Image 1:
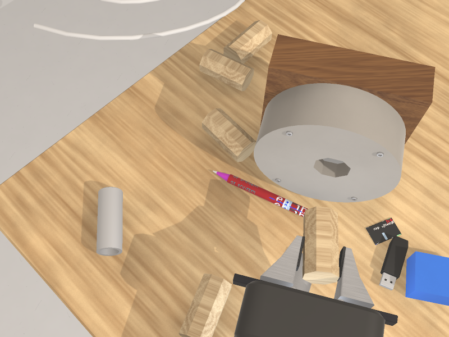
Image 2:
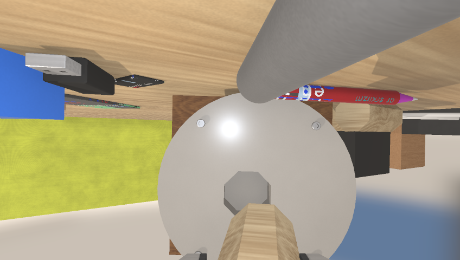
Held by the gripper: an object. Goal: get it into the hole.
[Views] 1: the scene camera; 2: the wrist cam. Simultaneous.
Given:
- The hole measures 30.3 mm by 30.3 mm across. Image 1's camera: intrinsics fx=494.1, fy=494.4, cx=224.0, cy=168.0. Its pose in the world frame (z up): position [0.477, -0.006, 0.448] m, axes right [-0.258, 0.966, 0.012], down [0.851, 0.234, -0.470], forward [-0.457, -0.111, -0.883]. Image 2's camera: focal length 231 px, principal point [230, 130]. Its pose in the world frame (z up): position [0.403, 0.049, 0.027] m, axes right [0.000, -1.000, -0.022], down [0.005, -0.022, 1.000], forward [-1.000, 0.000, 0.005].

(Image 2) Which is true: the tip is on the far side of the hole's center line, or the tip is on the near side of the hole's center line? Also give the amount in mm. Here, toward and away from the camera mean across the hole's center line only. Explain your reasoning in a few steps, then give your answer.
Image 2: tip at [261, 233], hole at [247, 194]
Image 1: tip at [320, 214], hole at [331, 167]
Let g be the gap along the axis, d the offset away from image 2's camera, and s the offset to the right in image 2
s ≈ 1.4 mm
In image 2 it looks 16.9 mm out along the axis: 0.28 g + 0.96 d - 0.02 s = 16.9
In image 1 it looks 39.4 mm out along the axis: 0.86 g - 0.49 d + 0.09 s = 39.4
Solving: g = 47.8 mm, d = 3.7 mm
Answer: Far side, 3.7 mm

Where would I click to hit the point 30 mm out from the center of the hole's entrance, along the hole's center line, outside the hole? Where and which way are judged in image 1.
[326, 198]

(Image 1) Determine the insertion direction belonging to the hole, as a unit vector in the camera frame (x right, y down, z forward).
[0.26, -0.85, 0.46]

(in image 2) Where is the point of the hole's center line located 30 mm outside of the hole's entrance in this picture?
[251, 211]

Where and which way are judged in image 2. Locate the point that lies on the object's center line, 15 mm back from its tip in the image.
[260, 253]

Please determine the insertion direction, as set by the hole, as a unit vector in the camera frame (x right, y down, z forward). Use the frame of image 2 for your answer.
[0.00, -0.01, 1.00]

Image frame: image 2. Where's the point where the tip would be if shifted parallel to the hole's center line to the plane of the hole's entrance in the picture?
[251, 199]

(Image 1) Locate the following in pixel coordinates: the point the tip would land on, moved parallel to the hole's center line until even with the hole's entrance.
[329, 165]

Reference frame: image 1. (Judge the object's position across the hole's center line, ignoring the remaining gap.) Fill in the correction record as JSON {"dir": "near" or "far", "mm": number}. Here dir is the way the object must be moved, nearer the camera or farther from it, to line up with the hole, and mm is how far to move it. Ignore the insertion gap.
{"dir": "far", "mm": 3.2}

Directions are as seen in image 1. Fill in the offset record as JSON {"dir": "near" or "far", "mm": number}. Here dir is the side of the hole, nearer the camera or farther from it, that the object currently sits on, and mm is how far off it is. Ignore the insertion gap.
{"dir": "near", "mm": 3.2}
